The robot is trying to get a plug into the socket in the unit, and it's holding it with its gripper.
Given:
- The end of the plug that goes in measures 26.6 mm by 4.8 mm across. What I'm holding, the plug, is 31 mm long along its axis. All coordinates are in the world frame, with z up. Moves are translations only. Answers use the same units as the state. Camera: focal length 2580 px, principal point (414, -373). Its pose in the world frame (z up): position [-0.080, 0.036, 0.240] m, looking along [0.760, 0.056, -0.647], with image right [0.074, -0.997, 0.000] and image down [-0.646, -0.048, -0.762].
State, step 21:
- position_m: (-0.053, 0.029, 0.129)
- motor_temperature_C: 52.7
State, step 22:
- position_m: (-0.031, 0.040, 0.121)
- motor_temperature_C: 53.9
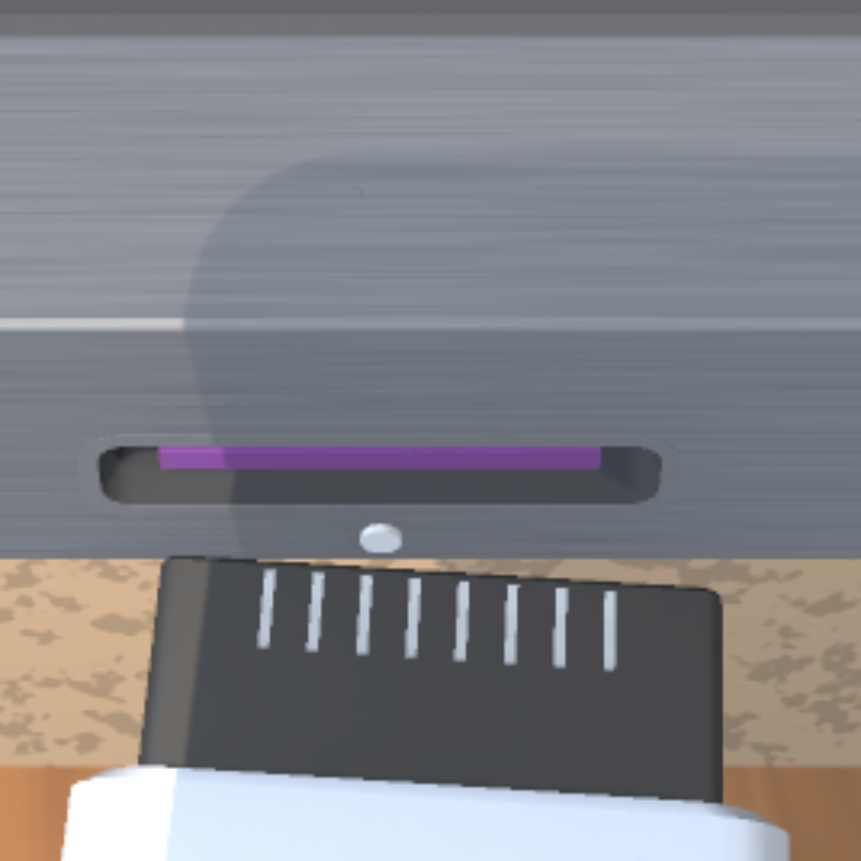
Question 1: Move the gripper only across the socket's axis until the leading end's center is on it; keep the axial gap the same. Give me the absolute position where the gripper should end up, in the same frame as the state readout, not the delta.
(-0.031, 0.043, 0.124)
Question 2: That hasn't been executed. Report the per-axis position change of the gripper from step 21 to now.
(0.022, 0.011, -0.008)
